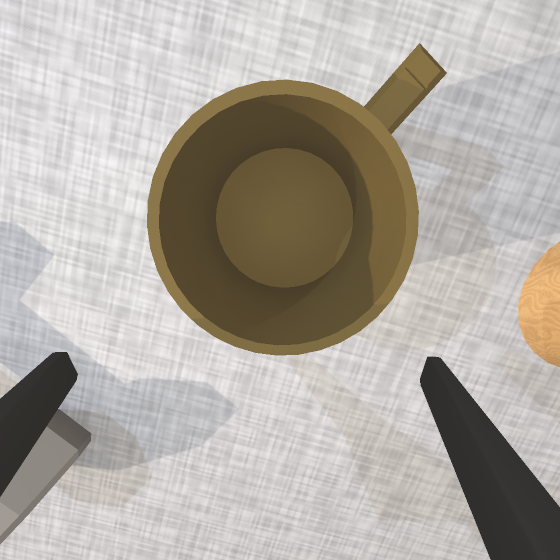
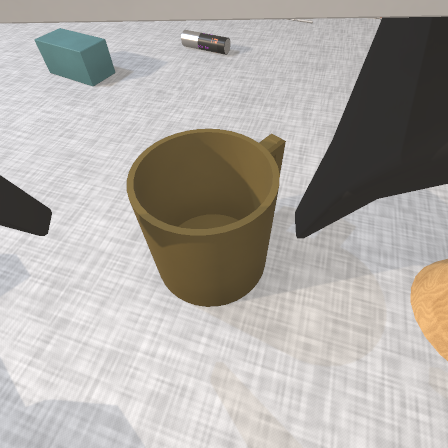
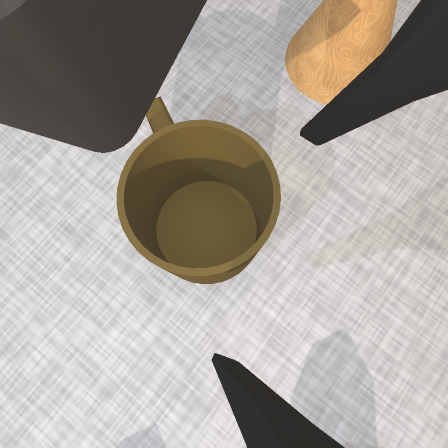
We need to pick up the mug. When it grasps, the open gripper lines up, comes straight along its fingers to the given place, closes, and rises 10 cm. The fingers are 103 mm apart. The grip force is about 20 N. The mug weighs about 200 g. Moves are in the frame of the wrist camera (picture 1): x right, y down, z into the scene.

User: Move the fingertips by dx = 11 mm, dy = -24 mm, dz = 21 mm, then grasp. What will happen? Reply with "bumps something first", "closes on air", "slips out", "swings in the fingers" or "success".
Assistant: success

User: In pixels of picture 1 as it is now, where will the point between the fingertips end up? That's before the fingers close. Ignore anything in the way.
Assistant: [283, 282]

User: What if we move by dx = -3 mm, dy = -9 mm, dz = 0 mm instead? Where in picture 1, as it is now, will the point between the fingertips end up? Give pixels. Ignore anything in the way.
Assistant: [236, 336]
